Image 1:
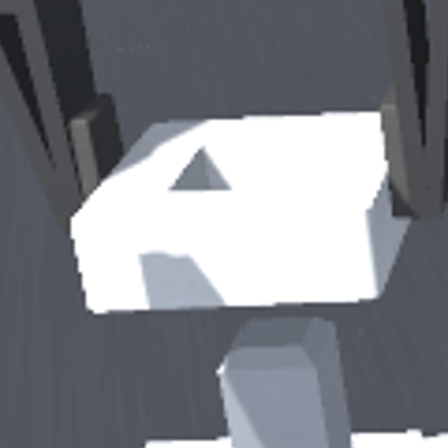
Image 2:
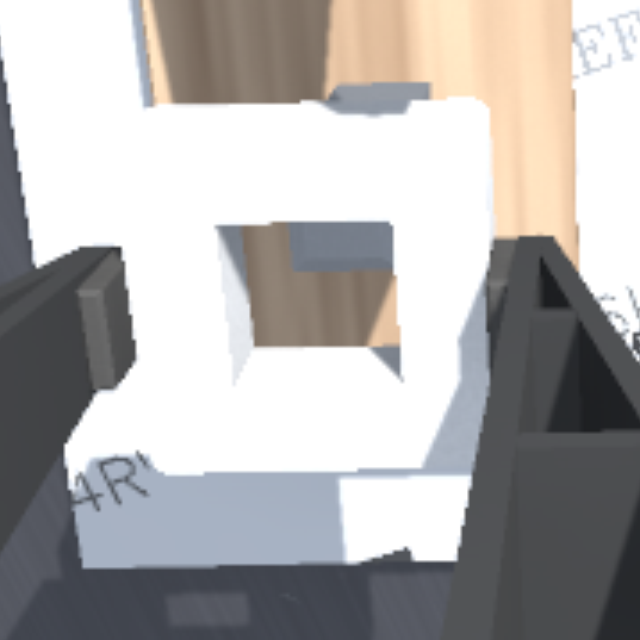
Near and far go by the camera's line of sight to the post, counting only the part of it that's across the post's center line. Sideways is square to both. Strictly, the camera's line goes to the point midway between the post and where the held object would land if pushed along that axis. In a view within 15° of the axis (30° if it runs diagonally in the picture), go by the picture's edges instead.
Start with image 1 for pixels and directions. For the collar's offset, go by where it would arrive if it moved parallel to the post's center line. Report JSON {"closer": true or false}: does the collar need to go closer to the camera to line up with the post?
{"closer": true}

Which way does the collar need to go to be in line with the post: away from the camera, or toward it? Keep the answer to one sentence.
It needs to go toward the camera.

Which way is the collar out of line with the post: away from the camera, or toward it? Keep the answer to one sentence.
It is out of line away from the camera.
